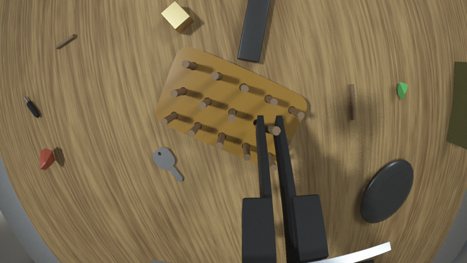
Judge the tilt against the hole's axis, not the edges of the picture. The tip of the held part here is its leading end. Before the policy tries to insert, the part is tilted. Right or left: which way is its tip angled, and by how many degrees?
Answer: Left, 11.9 degrees

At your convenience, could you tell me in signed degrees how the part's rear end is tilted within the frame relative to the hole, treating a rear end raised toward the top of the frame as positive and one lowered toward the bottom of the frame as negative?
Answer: +9.9°

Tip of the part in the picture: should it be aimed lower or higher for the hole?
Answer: higher

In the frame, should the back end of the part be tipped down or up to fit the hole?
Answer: down
